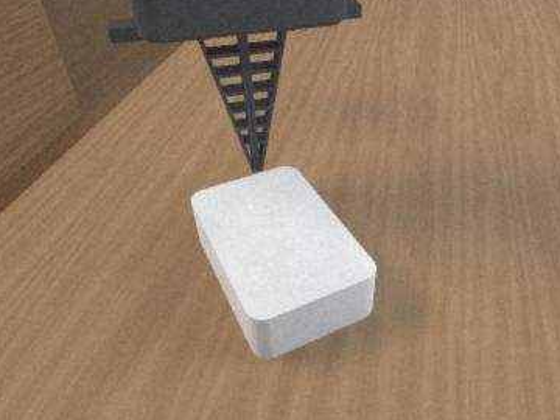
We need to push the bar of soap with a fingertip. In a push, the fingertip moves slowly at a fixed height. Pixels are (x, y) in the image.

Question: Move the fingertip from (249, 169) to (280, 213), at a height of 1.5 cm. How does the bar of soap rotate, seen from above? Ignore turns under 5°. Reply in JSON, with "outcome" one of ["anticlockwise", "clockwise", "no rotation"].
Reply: {"outcome": "clockwise"}
